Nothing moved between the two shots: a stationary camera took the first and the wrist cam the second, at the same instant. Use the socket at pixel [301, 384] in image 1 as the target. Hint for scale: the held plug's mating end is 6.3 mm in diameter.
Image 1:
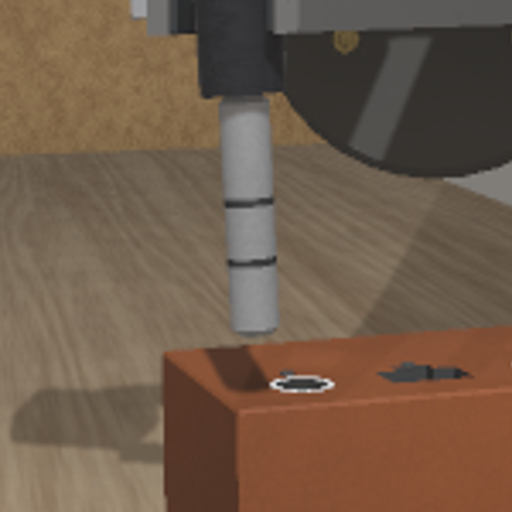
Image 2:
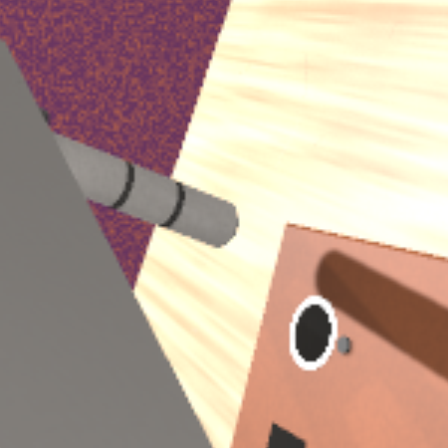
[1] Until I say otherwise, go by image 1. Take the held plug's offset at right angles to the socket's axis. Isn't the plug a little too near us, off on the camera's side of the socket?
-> Yes

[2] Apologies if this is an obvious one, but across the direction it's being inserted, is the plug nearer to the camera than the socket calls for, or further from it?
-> nearer

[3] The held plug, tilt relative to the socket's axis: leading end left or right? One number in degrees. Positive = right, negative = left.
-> 3

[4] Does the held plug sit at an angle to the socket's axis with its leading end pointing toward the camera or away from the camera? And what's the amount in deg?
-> 0°
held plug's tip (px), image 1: (255, 333)
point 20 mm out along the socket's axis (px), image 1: (303, 238)
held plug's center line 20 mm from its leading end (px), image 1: (247, 176)
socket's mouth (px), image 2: (312, 332)
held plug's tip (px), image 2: (228, 227)
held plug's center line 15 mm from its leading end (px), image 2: (131, 189)
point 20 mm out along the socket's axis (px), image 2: (171, 288)
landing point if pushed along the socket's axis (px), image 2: (288, 246)
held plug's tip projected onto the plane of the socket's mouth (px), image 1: (255, 404)

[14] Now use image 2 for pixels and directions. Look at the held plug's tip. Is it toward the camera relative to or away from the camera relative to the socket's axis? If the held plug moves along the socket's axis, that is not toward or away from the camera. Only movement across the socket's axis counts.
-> away

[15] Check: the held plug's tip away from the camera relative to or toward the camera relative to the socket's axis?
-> away

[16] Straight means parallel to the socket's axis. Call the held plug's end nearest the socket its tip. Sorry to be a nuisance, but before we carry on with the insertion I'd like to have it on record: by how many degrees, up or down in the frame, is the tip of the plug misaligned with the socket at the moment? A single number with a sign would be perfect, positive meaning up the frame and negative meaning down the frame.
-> -3°

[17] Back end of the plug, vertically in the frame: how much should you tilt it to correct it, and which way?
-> 3°, down
